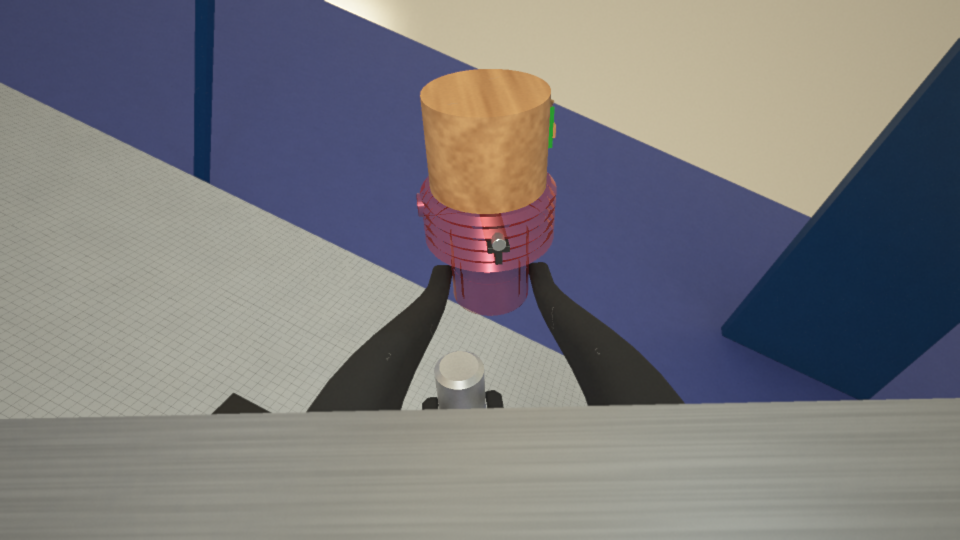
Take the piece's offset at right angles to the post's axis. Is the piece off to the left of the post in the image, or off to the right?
It's off to the right.
